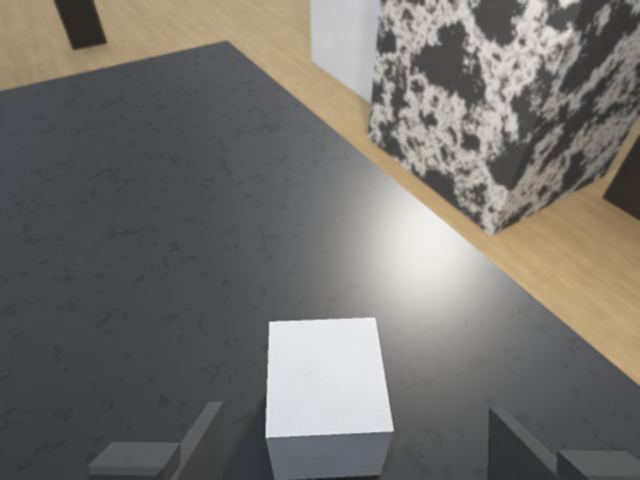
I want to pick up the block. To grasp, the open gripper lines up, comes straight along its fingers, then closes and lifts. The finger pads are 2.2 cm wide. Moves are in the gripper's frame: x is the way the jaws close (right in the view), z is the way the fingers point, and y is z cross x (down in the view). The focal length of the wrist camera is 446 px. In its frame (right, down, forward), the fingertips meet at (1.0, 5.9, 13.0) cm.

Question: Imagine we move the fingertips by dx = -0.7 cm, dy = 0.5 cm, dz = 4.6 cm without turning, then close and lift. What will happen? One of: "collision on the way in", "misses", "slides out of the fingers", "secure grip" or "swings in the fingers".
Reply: slides out of the fingers
